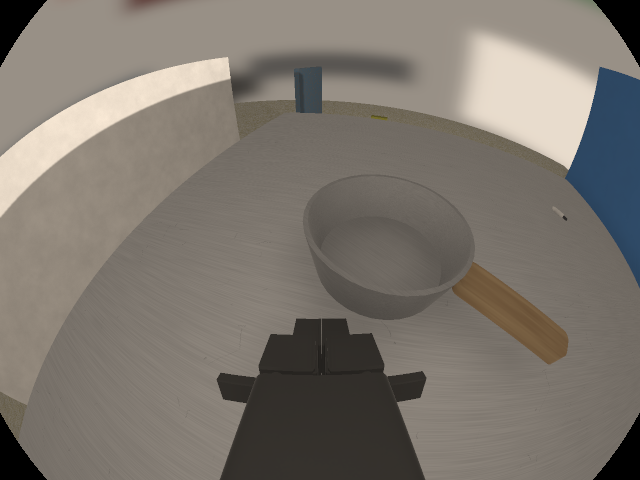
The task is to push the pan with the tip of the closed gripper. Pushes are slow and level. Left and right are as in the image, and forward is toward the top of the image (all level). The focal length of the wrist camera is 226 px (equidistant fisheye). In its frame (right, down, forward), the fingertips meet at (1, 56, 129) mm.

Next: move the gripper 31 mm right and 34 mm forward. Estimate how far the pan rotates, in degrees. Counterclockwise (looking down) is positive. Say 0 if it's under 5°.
0

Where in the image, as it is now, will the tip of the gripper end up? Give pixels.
(365, 286)
